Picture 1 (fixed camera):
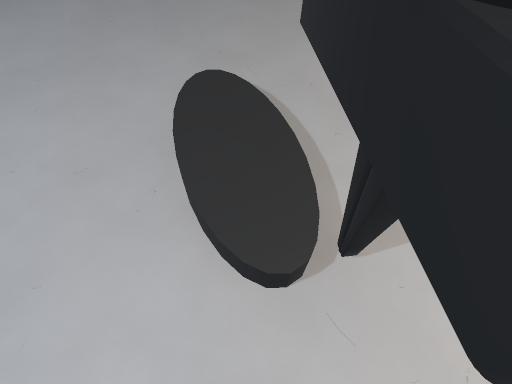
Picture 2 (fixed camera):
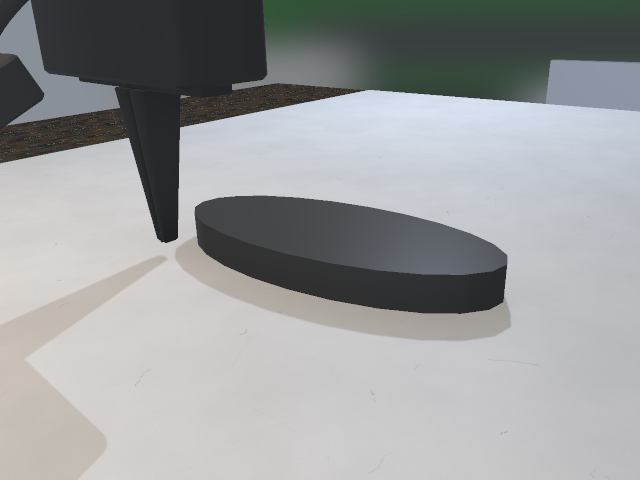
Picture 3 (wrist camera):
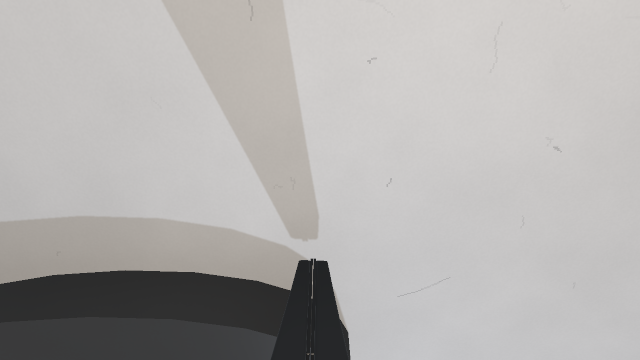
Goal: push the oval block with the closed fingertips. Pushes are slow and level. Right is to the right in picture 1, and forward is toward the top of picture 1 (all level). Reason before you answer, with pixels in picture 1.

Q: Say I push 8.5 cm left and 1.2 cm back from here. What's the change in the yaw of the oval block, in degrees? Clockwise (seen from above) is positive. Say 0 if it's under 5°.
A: Center of mass: [237, 154]
Path: [346, 250] to [204, 266]
Looking along the push, its line passes 8.7 cm left of the center of mass.
Pushing on the left turns it clockwise.
Answer: 30
